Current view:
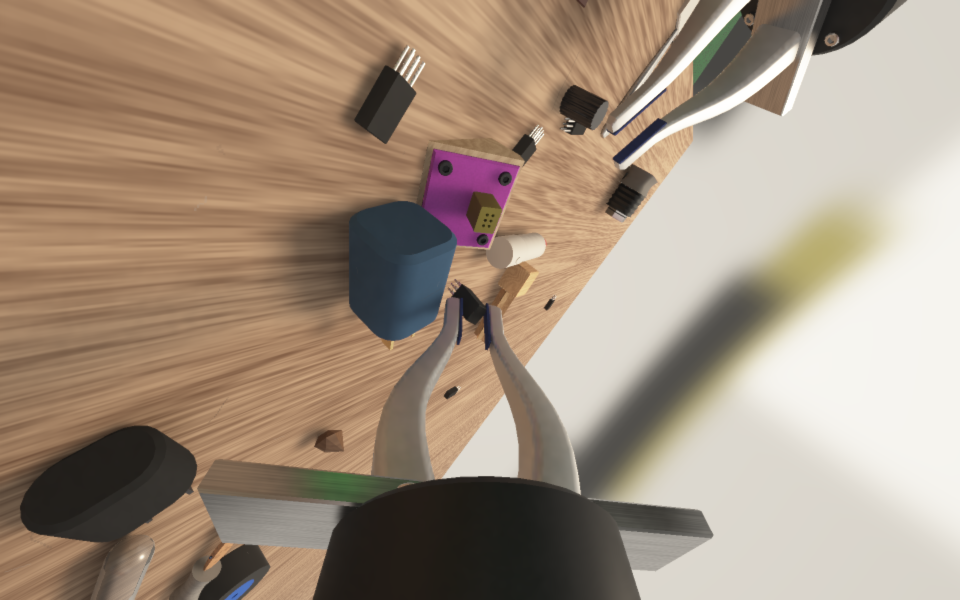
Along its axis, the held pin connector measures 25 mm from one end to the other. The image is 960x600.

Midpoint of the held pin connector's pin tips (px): (453, 285)
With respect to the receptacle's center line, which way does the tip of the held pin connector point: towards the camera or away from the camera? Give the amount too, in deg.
Away, 6°
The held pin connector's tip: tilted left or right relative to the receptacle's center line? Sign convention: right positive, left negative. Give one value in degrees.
-13
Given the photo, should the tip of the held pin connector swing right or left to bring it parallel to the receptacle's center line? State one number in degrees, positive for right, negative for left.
13
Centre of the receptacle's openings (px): (488, 220)
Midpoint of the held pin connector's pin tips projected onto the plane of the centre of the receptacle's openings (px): (452, 281)
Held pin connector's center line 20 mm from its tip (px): (472, 308)
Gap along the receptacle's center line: 2.2 mm
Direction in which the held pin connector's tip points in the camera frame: [-0.46, -0.54, 0.70]
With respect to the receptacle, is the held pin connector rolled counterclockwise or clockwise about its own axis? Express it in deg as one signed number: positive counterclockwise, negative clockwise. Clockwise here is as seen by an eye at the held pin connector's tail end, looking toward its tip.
-32
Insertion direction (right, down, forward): [-0.29, -0.71, 0.64]
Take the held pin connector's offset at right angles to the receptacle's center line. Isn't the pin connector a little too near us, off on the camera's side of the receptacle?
No
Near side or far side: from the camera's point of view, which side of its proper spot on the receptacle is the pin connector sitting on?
Far side
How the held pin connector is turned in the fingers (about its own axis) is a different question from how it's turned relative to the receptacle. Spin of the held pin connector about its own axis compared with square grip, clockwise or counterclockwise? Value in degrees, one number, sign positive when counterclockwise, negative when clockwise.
-29
